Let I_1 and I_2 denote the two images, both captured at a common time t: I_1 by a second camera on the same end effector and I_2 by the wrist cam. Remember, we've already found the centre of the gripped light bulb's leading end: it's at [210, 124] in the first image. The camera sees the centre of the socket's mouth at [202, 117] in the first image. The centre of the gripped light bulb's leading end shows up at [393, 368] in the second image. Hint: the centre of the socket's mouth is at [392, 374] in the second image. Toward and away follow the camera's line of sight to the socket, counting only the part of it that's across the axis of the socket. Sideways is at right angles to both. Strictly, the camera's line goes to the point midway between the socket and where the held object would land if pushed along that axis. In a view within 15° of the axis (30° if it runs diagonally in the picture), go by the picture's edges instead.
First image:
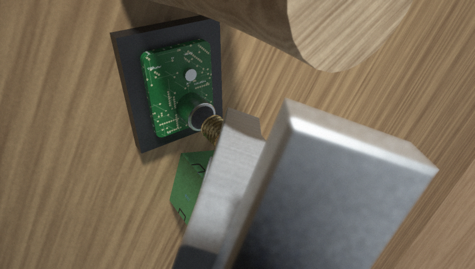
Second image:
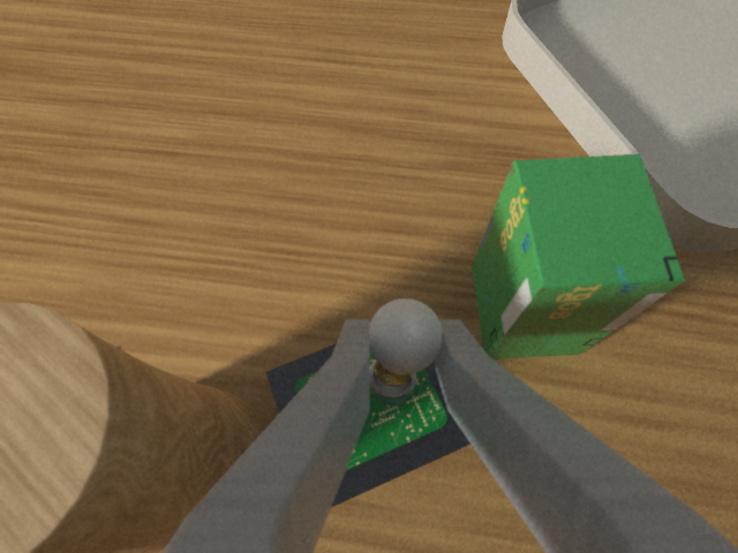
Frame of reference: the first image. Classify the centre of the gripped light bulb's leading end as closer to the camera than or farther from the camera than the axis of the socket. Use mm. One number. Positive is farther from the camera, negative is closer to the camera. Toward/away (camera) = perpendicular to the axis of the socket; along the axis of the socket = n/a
0.2
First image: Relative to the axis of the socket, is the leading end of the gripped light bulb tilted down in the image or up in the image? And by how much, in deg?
Up, 2 degrees
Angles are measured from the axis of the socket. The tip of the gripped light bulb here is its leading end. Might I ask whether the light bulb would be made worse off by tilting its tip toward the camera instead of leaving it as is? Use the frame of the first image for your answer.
Yes
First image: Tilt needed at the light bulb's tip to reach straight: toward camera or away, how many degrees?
Away, 9°
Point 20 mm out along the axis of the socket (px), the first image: [225, 138]
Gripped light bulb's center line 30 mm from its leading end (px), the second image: [408, 326]
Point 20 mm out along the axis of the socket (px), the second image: [394, 358]
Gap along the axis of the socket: 7.3 mm
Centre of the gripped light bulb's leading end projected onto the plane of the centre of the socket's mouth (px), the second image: [392, 374]
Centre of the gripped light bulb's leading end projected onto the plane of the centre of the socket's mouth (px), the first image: [202, 117]
